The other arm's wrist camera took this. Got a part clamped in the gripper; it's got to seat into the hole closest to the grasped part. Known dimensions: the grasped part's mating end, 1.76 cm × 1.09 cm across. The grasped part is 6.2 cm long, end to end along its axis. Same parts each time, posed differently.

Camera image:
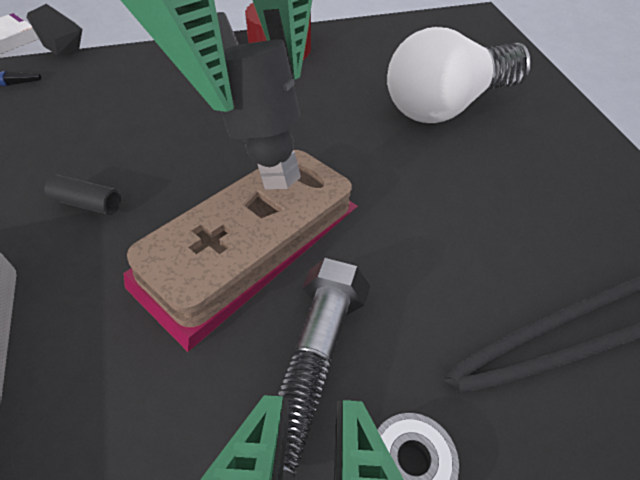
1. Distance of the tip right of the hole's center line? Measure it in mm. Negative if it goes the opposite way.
+9.4

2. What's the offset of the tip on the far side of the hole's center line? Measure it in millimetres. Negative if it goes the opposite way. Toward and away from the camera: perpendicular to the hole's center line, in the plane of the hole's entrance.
+1.8

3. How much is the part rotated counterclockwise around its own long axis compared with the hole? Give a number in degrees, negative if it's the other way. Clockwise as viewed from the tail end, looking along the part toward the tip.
+26

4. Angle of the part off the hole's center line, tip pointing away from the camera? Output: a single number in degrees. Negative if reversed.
-16

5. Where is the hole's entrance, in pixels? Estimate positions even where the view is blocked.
(261, 205)

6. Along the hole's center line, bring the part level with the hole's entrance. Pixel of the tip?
(280, 202)

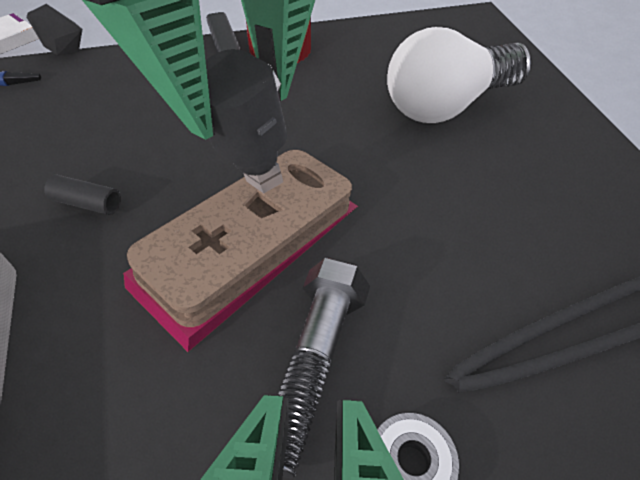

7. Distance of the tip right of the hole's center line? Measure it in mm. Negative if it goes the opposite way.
+1.3

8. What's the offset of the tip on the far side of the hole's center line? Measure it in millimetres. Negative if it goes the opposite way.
+4.9

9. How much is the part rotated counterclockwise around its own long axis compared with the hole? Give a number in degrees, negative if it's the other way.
0

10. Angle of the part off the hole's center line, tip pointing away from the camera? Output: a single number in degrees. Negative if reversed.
+9

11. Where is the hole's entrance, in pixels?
(261, 205)

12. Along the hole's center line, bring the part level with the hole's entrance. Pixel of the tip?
(263, 198)

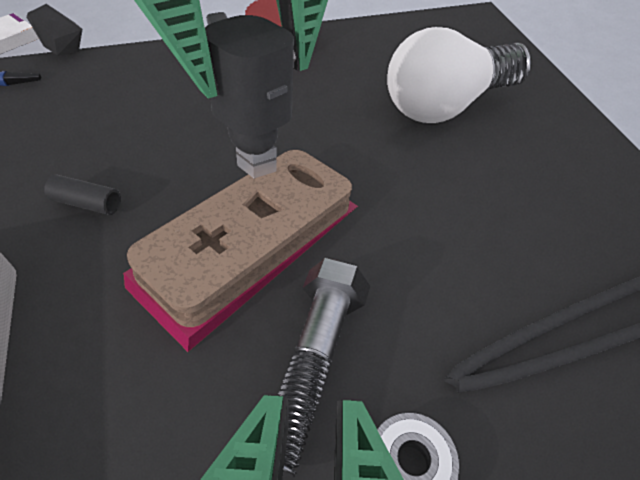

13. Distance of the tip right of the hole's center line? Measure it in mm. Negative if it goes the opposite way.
-2.2

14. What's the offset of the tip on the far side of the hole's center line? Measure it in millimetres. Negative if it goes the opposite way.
+1.3

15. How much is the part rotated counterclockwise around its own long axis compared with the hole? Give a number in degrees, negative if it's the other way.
-3

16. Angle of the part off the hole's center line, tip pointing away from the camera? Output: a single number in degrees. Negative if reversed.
0

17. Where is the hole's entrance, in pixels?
(261, 205)

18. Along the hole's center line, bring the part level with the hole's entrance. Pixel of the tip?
(256, 203)

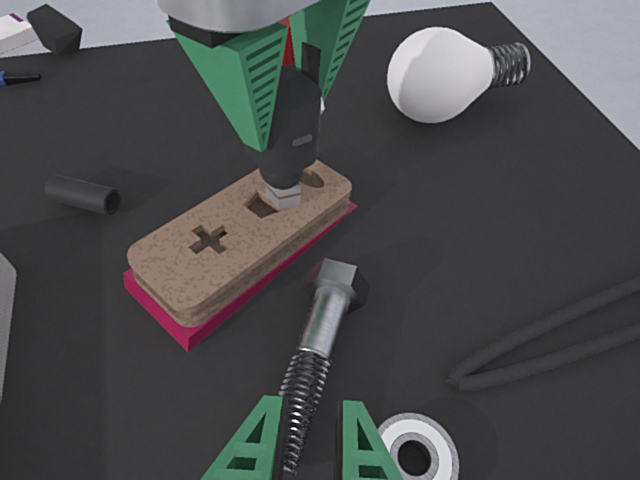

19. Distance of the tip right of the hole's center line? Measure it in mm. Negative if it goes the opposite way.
+9.9

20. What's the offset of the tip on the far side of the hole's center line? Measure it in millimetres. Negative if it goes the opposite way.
+4.0

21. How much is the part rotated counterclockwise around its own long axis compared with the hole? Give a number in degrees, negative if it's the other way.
-12

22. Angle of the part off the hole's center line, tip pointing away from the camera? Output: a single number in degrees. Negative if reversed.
0

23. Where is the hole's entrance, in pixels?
(261, 205)

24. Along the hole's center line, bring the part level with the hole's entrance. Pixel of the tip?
(281, 199)

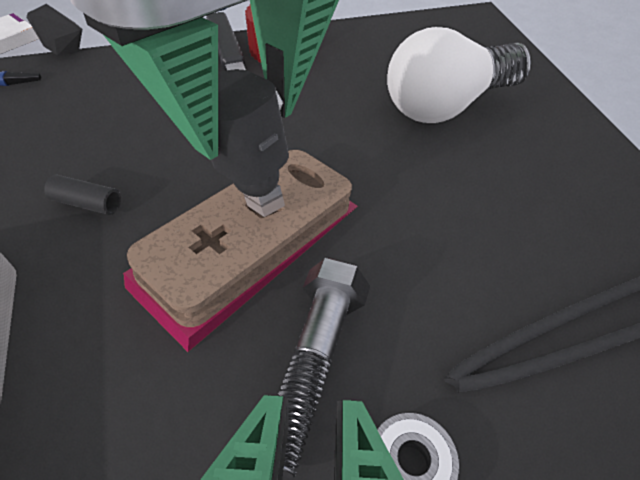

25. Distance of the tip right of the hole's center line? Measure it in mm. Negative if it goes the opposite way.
+1.4

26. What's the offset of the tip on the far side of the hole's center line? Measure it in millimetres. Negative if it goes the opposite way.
-6.1

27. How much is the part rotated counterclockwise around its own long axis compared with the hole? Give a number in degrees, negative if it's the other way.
0

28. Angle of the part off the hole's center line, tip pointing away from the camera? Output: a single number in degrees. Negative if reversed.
+2

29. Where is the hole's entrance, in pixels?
(261, 205)

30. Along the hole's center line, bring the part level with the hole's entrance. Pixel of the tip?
(264, 213)

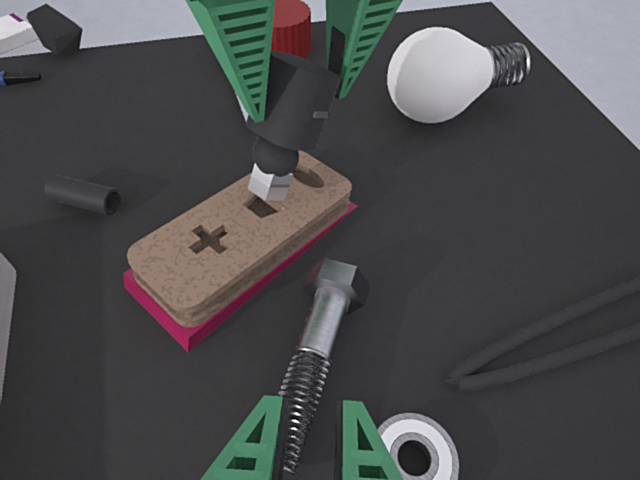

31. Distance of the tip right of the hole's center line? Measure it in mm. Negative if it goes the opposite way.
+1.4

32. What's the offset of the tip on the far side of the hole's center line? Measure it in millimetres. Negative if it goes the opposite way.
-1.8

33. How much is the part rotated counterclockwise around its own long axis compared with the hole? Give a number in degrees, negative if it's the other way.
+1

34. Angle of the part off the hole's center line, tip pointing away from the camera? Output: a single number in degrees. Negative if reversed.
-18

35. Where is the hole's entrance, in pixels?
(261, 205)

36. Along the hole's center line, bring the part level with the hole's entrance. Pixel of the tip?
(264, 207)

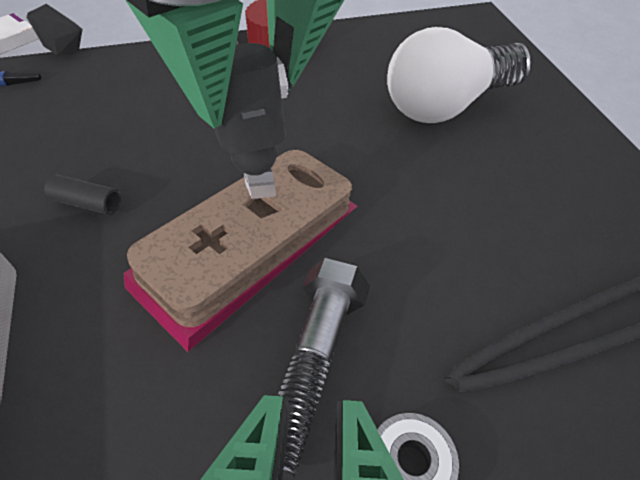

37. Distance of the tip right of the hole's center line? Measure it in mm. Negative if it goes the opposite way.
-0.3

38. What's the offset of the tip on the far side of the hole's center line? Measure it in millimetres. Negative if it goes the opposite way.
-2.3

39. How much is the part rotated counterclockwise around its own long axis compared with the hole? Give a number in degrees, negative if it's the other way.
-28

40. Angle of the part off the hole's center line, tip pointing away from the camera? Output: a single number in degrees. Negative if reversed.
-8

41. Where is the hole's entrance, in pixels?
(261, 205)

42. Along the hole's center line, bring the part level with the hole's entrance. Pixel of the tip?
(260, 208)

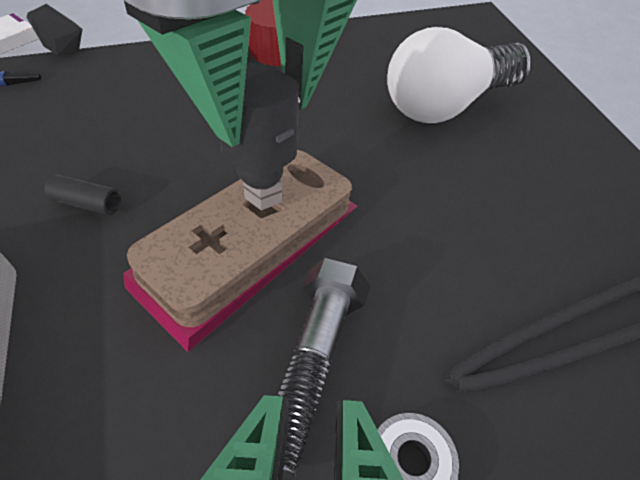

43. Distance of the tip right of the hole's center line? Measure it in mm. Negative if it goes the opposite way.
0.0

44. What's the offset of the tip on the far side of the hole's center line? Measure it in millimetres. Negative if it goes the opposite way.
0.0

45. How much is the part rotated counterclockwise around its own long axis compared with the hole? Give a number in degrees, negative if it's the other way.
0

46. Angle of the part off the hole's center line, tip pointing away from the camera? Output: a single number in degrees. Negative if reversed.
0

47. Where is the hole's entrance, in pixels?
(261, 205)

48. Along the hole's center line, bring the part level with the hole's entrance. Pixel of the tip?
(261, 205)
